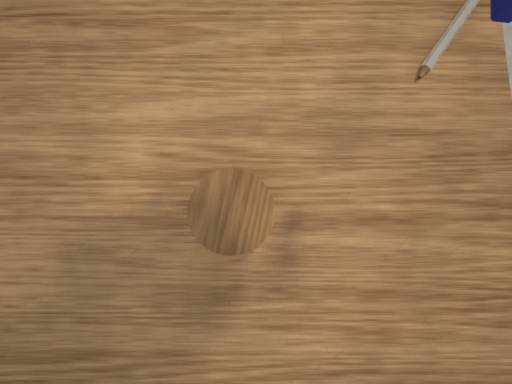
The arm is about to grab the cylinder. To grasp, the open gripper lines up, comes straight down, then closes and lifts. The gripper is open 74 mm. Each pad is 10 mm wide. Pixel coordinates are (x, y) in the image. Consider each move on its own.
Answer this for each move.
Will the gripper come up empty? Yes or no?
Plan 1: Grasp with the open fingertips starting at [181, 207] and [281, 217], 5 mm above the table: No
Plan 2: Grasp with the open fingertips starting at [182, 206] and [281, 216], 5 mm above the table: No
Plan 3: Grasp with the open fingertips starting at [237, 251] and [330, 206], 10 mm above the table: Yes
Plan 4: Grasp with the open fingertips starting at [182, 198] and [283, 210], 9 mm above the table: No
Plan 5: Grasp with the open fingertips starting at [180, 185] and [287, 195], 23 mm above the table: Yes
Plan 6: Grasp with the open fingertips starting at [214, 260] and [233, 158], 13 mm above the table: No
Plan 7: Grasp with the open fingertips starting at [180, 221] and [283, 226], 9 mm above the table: No
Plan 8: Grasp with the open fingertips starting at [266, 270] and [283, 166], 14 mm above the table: Yes
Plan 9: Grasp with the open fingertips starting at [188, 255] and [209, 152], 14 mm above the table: Yes
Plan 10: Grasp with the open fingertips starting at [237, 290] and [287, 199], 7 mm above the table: Yes
